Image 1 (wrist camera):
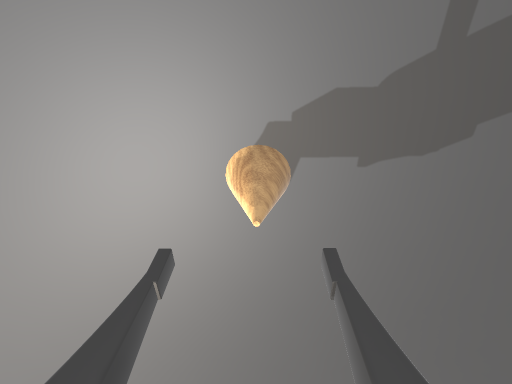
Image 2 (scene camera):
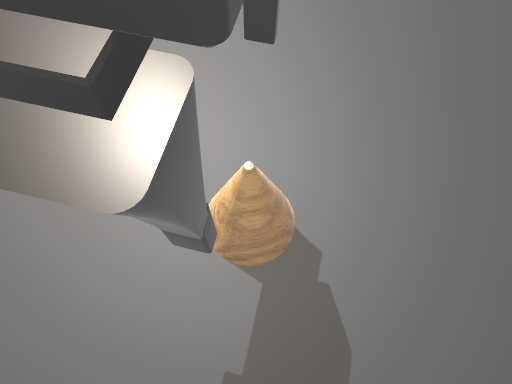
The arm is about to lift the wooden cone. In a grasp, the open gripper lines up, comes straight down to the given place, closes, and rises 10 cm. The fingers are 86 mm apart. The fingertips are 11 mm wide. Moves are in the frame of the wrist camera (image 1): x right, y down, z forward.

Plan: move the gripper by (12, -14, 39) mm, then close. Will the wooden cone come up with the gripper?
No.

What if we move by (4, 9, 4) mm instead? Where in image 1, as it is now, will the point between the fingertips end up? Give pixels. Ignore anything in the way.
(253, 270)

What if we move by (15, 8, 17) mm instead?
(271, 263)

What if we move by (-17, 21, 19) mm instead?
(221, 281)

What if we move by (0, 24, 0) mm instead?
(247, 298)

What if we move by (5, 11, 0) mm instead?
(255, 275)

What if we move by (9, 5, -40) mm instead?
(265, 291)

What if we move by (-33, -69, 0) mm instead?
(189, 138)
